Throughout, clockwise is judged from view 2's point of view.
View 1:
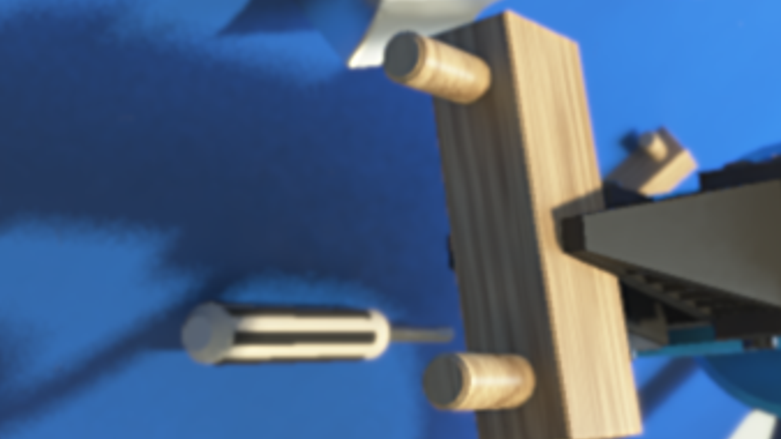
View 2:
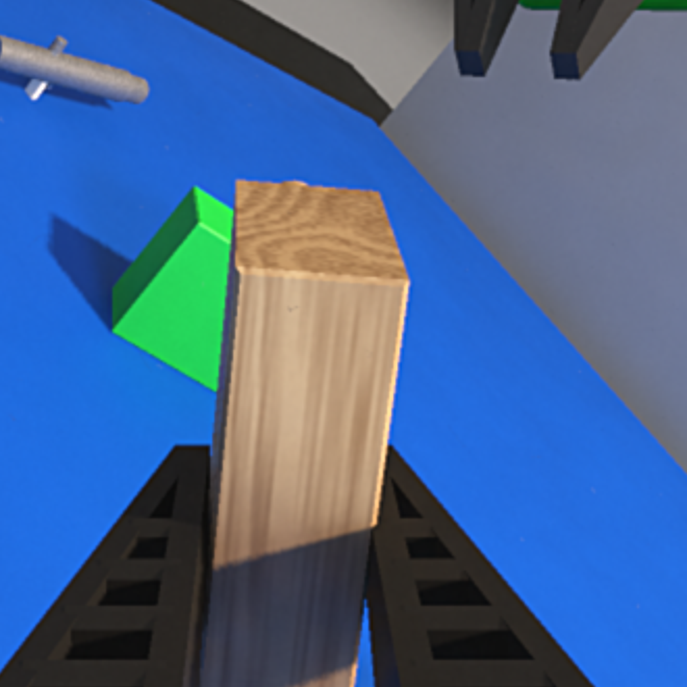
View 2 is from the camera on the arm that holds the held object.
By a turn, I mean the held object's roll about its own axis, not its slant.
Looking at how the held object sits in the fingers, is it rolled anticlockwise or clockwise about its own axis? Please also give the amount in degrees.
5° clockwise

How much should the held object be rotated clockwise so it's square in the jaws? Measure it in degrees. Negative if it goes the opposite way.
-5

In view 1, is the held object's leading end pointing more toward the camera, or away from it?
toward
